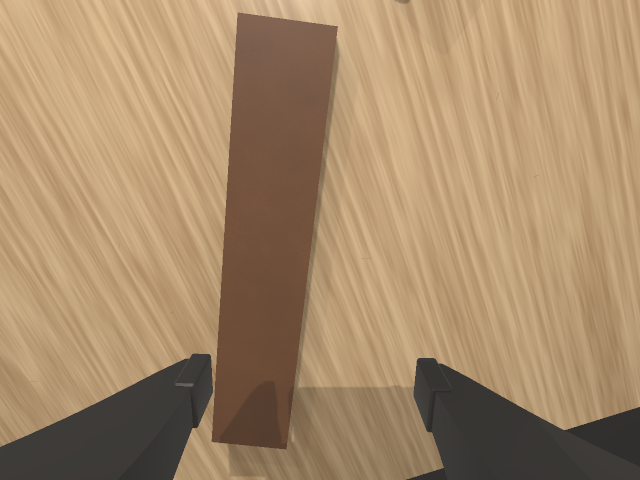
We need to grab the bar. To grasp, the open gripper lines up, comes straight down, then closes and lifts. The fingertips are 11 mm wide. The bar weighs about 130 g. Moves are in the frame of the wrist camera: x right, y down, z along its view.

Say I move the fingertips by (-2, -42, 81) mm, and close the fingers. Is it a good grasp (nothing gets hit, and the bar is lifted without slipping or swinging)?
No.

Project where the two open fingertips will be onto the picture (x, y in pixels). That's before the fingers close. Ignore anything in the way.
(254, 235) and (369, 237)

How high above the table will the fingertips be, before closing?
10 mm

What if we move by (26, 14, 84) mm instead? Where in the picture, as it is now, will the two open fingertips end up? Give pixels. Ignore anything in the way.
(309, 341) and (423, 343)
